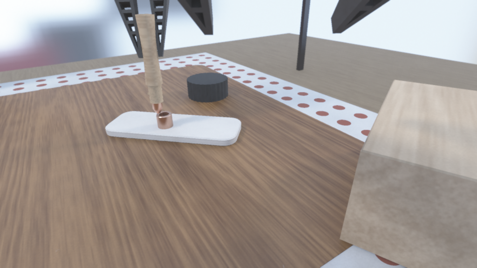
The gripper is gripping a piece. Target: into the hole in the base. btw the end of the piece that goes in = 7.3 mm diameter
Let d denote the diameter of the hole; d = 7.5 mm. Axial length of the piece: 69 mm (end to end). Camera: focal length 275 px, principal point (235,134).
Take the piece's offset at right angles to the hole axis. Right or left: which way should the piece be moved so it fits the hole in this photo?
right
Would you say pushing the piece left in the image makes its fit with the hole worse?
Yes
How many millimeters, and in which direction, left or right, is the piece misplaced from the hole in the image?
4 mm, left
